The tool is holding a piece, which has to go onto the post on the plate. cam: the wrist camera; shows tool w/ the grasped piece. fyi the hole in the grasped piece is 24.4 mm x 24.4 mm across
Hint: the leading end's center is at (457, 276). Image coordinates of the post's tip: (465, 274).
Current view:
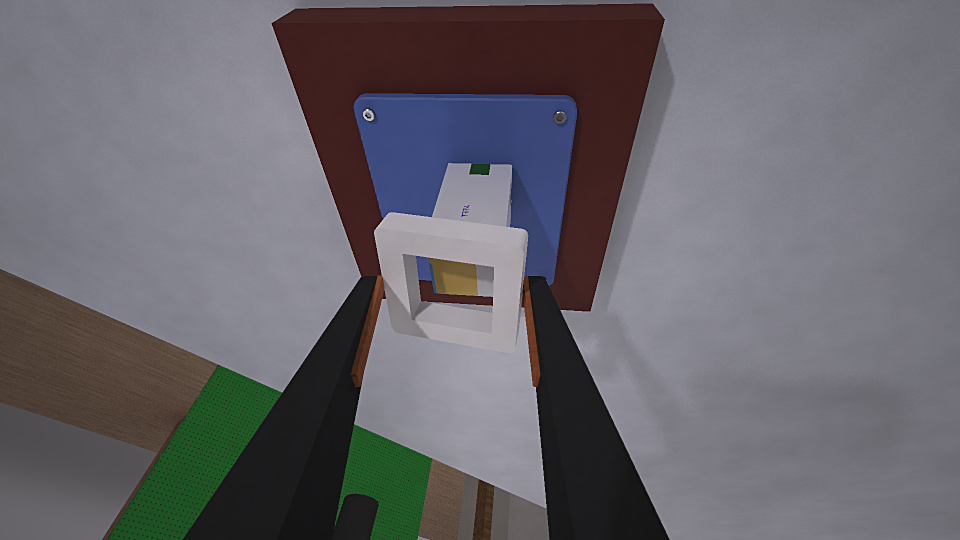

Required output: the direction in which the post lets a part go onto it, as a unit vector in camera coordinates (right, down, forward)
[0.11, -0.71, 0.70]
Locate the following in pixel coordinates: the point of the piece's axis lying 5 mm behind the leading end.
(452, 287)
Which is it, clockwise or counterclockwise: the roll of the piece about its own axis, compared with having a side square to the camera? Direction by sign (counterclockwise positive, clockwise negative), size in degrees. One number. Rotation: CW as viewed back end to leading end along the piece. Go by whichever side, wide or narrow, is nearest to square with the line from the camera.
19.3
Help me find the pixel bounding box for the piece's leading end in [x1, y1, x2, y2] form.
[386, 210, 529, 333]
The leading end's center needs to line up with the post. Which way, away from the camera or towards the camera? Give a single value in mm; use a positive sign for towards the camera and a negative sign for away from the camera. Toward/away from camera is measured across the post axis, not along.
-3.4
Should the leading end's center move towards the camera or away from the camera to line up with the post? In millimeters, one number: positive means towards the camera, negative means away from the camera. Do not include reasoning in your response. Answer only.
-3.4
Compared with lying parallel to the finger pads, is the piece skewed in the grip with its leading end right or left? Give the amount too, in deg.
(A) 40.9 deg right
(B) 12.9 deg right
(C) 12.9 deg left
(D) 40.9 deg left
B
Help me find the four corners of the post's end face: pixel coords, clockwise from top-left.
(431, 250), (496, 253), (497, 297), (438, 293)
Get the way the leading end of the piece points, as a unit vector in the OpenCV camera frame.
[0.22, -0.60, 0.77]
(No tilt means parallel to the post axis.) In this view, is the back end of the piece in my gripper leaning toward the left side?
Yes
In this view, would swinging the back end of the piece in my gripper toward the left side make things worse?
Yes
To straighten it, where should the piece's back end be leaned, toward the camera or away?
It should be leaned away from the camera.
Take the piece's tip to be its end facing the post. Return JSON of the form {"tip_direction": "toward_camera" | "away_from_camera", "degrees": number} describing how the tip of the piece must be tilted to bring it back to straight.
{"tip_direction": "toward_camera", "degrees": 6.1}
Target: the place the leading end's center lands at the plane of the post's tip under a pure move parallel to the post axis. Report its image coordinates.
(459, 265)
